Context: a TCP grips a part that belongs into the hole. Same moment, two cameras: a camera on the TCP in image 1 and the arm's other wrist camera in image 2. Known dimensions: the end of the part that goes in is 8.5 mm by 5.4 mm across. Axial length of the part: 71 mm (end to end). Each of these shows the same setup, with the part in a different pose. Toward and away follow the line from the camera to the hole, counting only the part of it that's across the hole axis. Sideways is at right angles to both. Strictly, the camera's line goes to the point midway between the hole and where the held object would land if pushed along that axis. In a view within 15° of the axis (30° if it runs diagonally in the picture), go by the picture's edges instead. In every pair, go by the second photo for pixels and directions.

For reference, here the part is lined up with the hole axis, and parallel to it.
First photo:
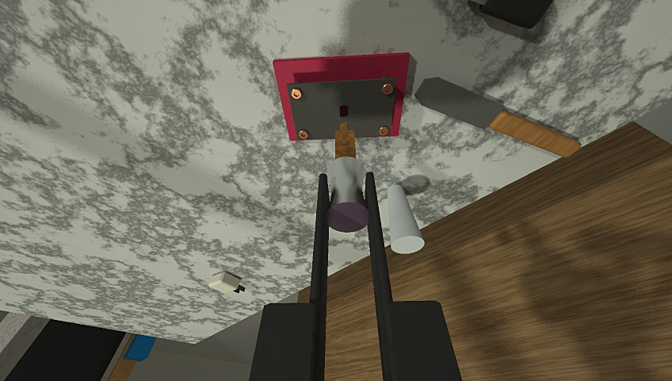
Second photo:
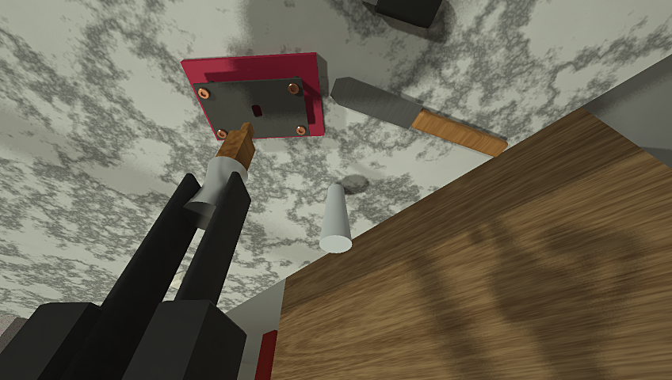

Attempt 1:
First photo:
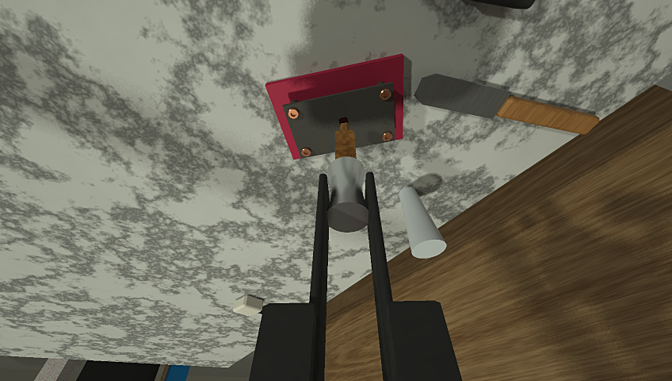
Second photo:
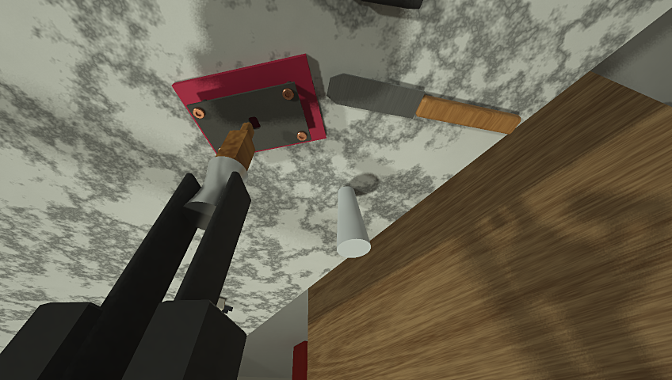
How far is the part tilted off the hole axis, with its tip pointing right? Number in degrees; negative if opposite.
3
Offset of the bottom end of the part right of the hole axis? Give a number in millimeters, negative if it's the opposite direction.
-2.1
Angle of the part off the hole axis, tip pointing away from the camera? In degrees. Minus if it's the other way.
-3
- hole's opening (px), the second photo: [254, 123]
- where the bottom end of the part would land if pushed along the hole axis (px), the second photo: [252, 119]
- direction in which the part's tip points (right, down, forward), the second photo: [0.00, -0.71, 0.70]

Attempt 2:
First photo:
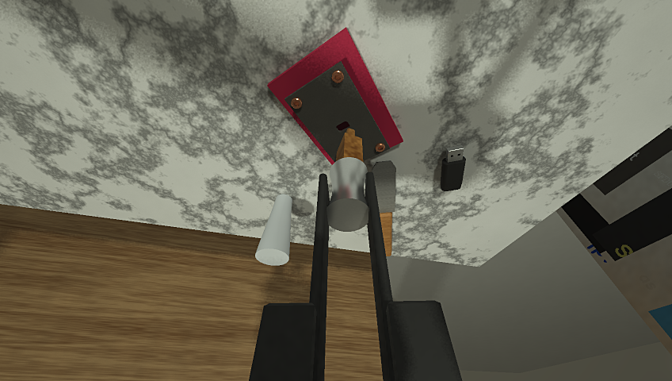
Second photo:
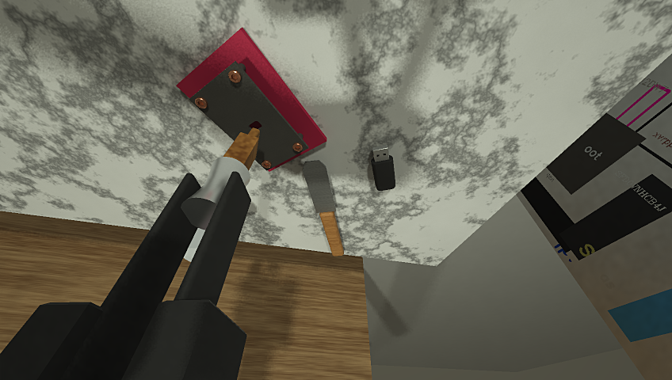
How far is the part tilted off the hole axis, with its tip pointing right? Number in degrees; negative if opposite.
5
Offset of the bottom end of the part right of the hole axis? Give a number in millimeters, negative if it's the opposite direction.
1.9
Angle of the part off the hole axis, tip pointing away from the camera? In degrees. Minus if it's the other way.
2
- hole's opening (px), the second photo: [255, 126]
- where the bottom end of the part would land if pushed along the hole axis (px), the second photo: [259, 123]
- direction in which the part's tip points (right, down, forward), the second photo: [0.05, -0.66, 0.75]

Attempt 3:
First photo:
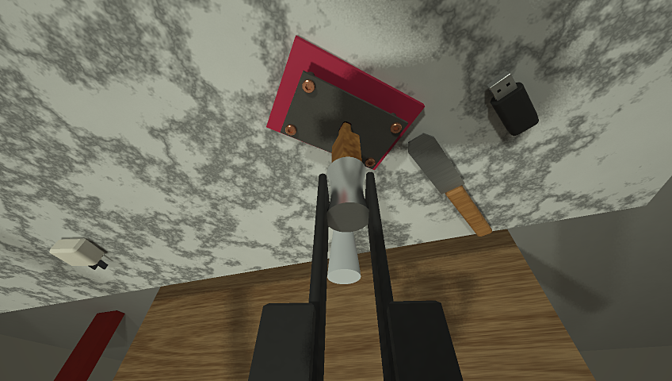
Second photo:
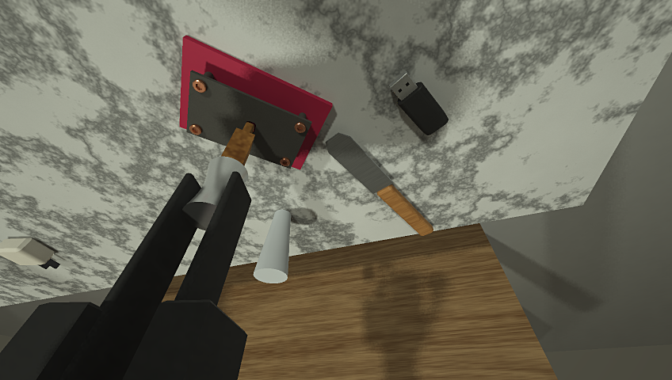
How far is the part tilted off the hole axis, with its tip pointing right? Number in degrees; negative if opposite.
0
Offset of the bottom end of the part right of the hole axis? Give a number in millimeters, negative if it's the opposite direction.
-0.3
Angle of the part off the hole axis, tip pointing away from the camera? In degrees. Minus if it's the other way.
0
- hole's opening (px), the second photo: [250, 127]
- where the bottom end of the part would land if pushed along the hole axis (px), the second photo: [249, 127]
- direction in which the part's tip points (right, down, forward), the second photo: [0.00, -0.71, 0.70]

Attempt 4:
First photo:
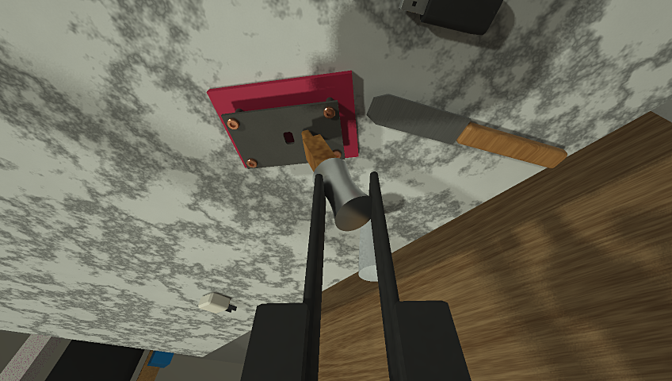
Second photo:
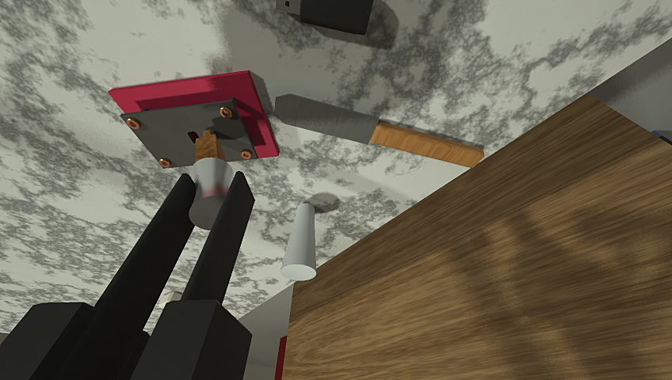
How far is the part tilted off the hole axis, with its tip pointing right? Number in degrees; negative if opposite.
-14
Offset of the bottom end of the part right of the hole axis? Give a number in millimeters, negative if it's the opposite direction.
6.2
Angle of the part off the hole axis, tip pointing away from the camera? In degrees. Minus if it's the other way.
18
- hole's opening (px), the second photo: [194, 137]
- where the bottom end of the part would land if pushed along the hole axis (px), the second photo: [211, 134]
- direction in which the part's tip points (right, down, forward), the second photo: [-0.39, -0.62, 0.68]
